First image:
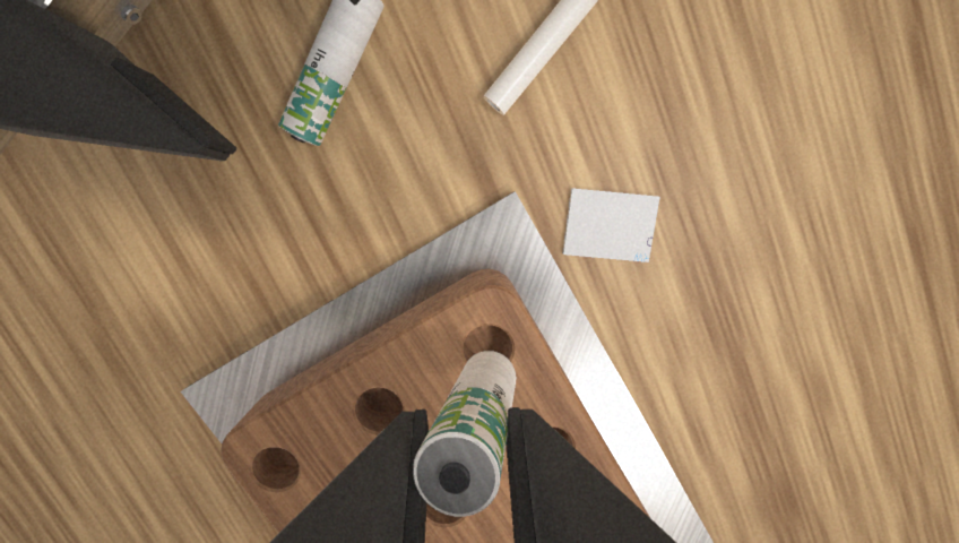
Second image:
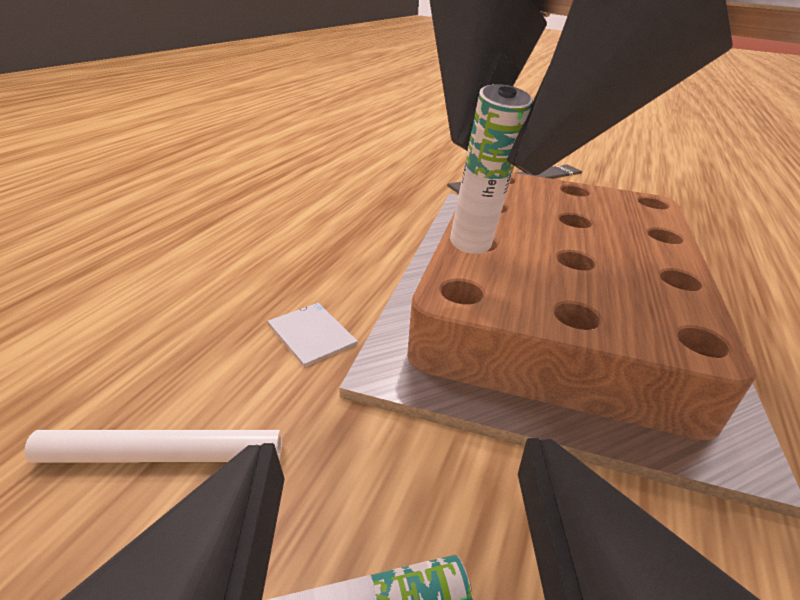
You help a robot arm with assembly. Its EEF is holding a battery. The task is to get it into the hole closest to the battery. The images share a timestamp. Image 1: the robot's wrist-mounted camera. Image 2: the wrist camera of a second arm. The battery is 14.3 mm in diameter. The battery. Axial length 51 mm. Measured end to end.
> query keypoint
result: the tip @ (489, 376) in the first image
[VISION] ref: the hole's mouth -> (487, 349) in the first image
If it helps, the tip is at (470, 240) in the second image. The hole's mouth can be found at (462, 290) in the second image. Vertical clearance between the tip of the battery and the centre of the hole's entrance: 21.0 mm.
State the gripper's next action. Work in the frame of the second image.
Swing the battery's back end 4° left and 11° away from the camera, pivoting on its tip. Shift the battery 0.7 mm away from the camera. Then push it straight in.
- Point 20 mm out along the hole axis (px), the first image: (491, 376)
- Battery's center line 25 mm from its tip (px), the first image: (476, 413)
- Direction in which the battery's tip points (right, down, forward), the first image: [0.15, -0.09, 0.98]
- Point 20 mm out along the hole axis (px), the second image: (469, 242)
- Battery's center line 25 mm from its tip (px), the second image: (486, 176)
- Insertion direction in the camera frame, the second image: [-0.06, 0.82, 0.56]
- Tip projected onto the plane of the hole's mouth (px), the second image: (462, 292)
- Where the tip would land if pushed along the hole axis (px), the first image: (485, 348)
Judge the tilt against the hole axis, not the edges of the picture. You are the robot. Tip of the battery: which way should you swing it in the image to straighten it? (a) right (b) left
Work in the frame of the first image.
b
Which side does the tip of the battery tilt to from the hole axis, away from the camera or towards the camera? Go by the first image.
Away
